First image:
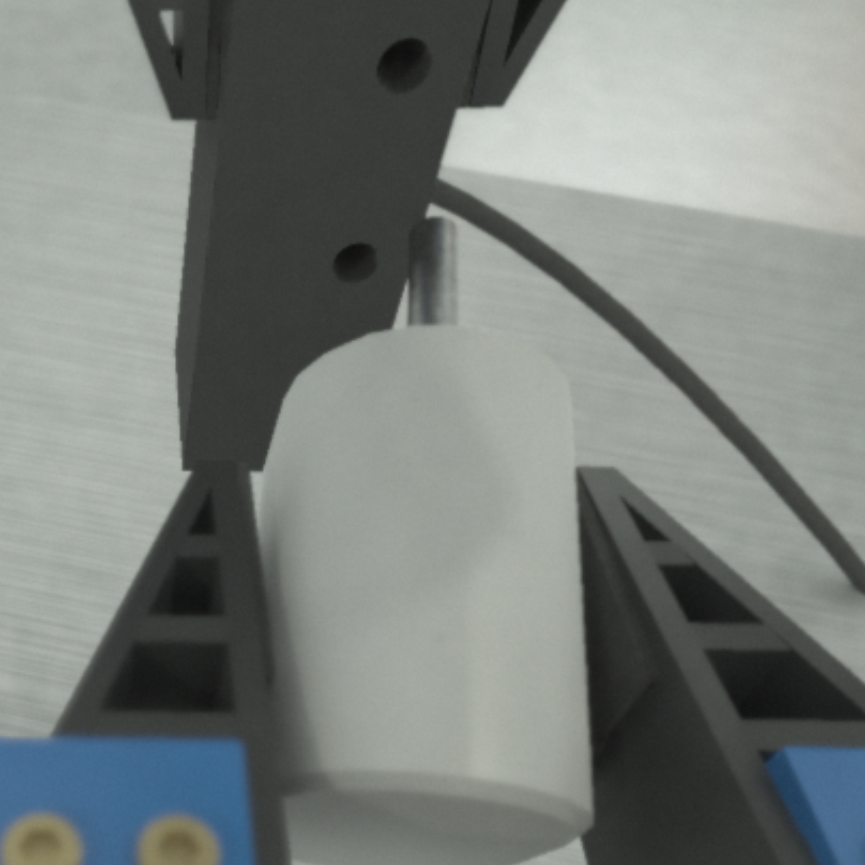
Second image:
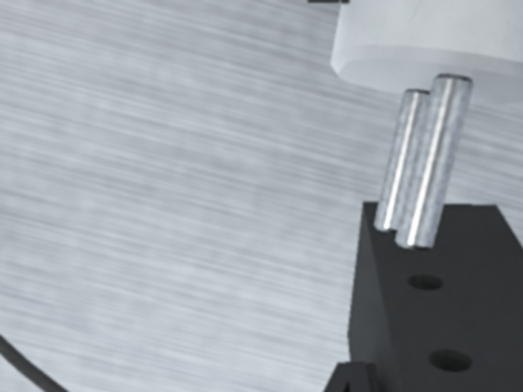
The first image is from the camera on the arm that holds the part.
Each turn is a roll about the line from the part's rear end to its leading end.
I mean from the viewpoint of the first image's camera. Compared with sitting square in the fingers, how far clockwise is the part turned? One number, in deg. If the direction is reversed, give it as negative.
-1
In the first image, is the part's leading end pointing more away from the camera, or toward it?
away
